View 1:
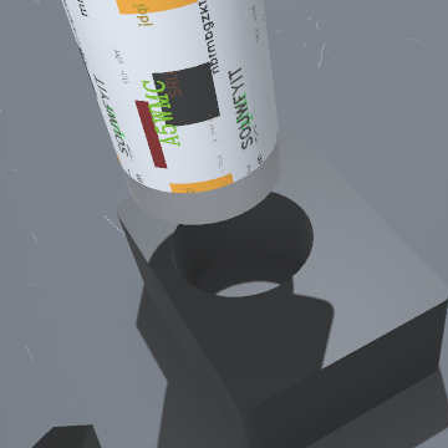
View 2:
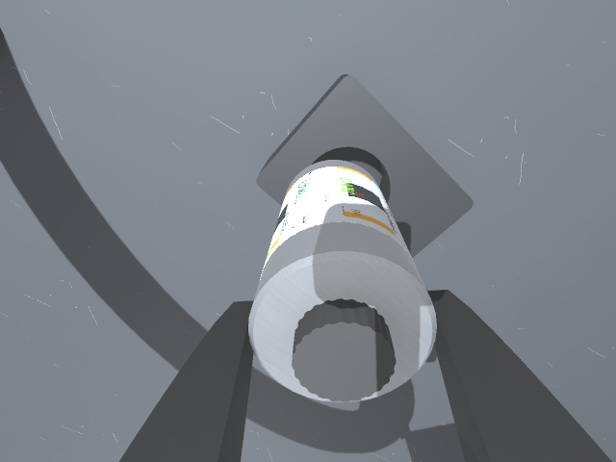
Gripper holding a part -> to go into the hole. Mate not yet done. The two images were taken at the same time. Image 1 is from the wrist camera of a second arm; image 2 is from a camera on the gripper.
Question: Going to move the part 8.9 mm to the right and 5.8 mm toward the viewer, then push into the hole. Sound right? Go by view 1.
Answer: Yes. It's already straight, so go ahead.
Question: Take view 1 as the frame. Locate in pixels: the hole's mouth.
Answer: (241, 239)
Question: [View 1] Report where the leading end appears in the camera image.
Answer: (205, 171)
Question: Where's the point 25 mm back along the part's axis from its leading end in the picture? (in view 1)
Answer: (194, 123)
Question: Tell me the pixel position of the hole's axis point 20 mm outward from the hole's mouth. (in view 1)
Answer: (235, 208)
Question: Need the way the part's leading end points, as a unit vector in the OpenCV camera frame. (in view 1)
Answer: [0.09, 0.60, 0.79]
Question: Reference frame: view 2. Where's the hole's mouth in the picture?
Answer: (346, 191)
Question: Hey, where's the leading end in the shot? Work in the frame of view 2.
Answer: (333, 208)
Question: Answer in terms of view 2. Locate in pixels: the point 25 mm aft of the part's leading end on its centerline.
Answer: (334, 222)
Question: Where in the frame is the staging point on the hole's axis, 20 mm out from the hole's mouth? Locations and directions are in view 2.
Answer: (347, 199)
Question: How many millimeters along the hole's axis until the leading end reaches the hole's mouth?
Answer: 39.0 mm
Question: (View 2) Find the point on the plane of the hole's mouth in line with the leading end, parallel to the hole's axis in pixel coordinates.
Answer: (331, 190)
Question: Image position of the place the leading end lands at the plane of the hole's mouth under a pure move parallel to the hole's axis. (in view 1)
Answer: (220, 234)
